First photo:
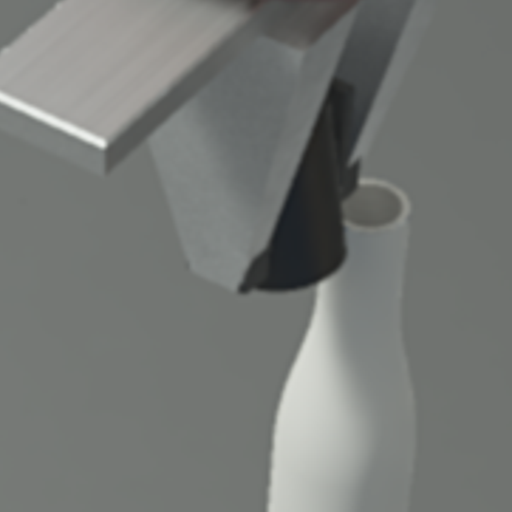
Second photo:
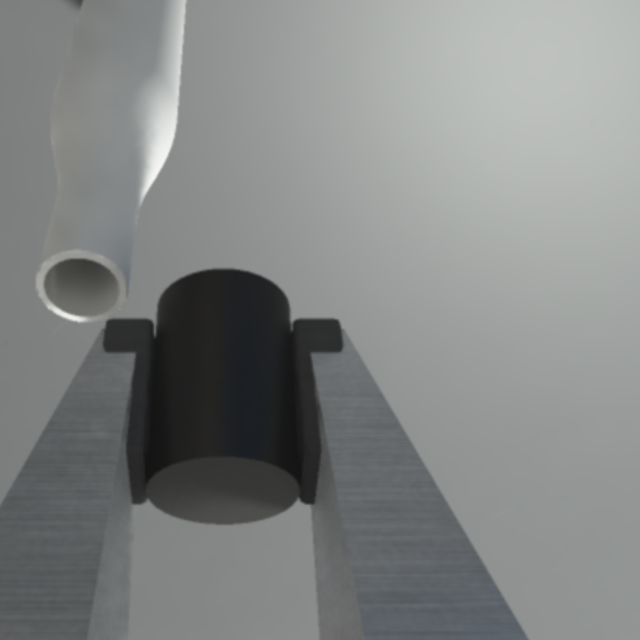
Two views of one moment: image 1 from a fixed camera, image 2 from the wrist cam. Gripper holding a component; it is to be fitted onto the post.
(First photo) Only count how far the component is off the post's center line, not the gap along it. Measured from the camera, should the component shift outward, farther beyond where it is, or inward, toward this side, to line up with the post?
Outward

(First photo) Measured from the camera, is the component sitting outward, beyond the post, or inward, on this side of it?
Inward

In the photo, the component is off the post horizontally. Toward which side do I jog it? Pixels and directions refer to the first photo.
The right side

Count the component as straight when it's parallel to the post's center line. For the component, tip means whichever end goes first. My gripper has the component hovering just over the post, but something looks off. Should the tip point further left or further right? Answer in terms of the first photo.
Further left.

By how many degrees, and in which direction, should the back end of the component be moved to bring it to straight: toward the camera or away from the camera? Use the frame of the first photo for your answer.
6.1°, toward the camera

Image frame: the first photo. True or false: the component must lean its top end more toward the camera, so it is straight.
True
